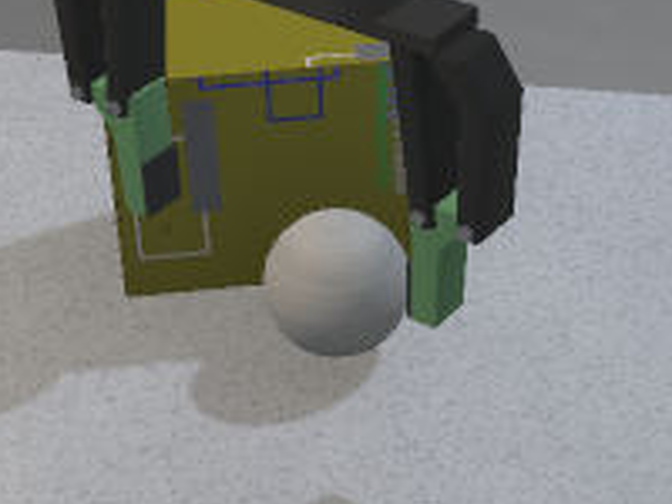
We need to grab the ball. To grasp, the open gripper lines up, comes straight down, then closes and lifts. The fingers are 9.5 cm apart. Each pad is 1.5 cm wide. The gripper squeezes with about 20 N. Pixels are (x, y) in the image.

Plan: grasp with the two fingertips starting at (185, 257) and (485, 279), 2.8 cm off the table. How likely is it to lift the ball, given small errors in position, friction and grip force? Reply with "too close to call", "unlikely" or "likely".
too close to call
